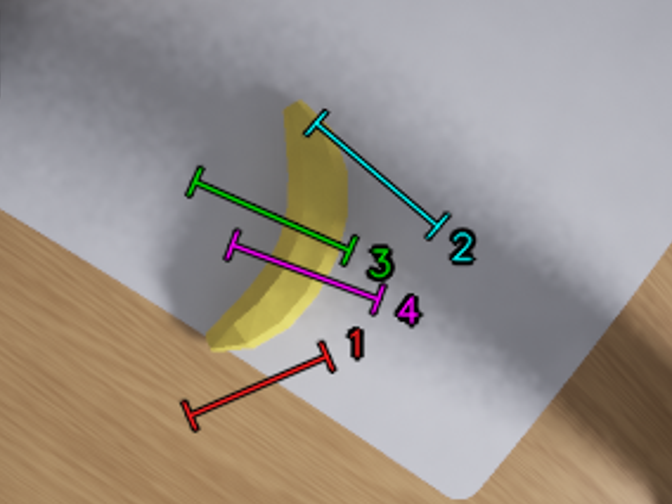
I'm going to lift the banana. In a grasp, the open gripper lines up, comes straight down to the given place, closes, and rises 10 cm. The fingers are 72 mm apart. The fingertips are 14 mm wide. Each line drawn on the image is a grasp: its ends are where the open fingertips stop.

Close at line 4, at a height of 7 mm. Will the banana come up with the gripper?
Yes.
